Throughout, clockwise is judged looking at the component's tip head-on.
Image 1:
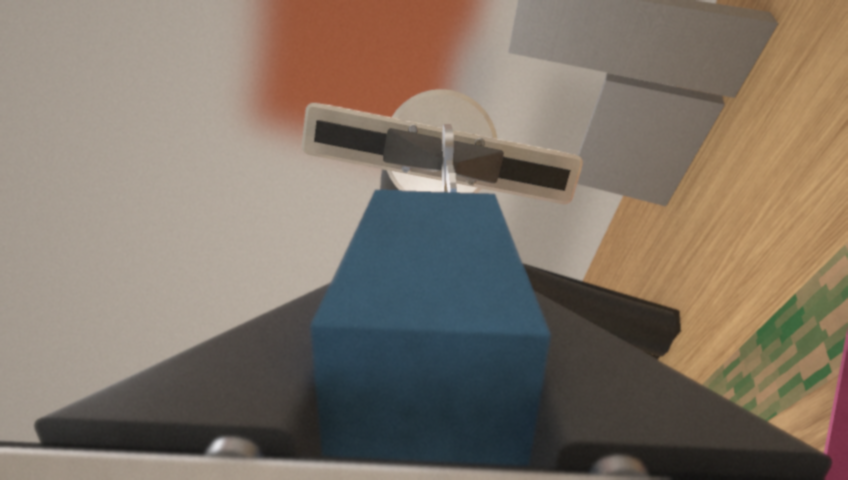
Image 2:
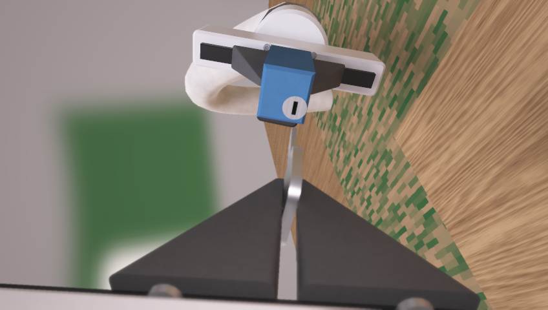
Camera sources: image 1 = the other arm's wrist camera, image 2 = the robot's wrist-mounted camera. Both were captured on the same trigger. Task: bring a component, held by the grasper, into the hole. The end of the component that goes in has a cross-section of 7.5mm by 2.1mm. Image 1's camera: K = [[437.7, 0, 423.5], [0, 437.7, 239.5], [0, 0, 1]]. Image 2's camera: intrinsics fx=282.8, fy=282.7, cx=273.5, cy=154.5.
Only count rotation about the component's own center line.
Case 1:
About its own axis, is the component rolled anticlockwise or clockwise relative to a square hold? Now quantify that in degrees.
anticlockwise, 11°
